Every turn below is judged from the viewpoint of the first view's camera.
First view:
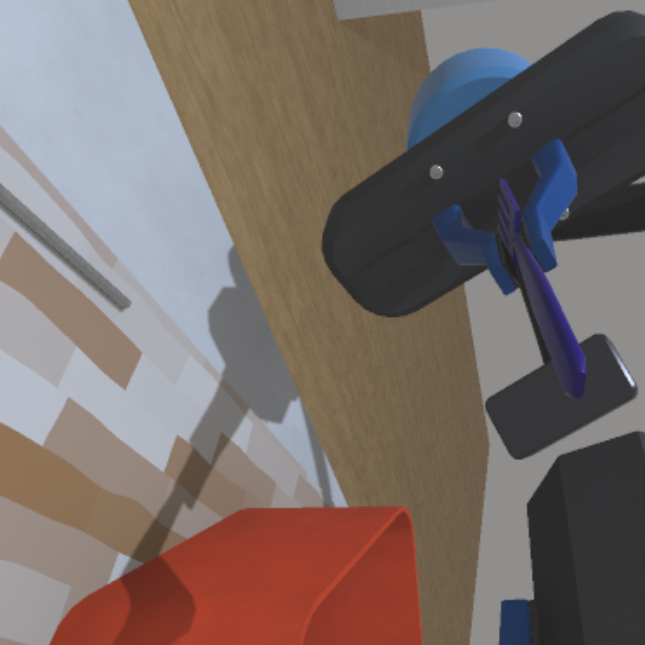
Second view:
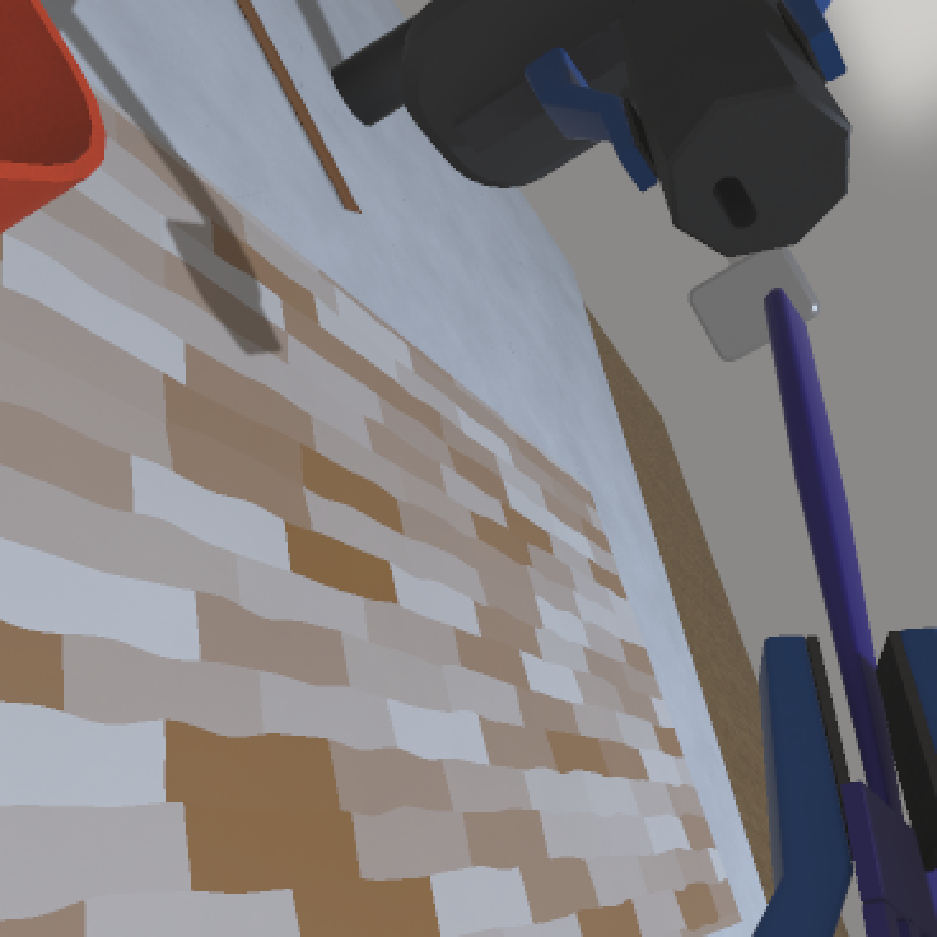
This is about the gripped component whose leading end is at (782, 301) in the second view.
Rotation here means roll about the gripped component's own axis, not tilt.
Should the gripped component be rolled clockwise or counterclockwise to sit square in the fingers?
Counterclockwise
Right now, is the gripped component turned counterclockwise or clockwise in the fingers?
Clockwise
